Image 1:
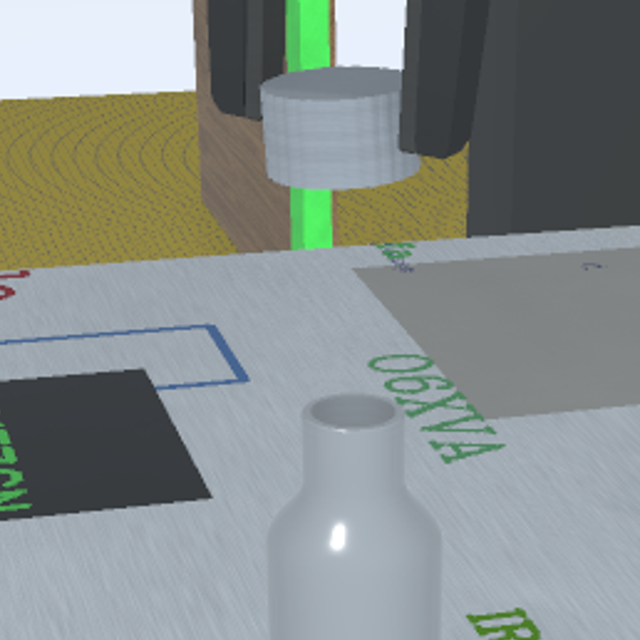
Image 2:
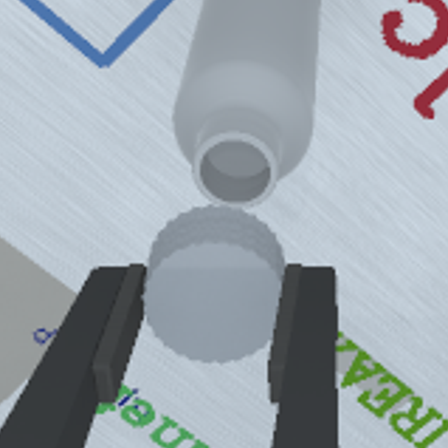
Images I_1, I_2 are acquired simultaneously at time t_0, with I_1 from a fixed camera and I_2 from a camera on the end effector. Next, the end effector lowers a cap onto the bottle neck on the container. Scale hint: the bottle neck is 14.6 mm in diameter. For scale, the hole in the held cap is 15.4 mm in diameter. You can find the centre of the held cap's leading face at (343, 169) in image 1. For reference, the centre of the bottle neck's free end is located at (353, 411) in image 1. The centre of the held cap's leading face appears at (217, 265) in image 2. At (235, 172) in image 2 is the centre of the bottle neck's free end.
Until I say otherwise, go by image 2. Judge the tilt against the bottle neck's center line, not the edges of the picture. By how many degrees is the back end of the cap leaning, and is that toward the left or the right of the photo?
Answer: 3°, toward the right.
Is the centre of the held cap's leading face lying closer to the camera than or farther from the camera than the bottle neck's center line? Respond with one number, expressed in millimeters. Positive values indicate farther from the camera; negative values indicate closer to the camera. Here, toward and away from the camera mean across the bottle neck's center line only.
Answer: -1.8
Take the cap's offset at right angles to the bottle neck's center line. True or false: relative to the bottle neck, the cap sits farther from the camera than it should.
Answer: False
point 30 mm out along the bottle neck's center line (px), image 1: (351, 196)
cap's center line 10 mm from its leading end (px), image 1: (338, 91)
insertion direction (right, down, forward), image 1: [-0.03, 0.86, 0.50]
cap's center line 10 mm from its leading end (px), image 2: (215, 300)
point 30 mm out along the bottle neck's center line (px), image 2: (220, 262)
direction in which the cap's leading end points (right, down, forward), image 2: [-0.11, -0.50, 0.86]
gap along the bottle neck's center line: 33.9 mm
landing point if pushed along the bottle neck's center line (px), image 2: (234, 162)
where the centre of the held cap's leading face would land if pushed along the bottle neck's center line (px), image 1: (346, 415)
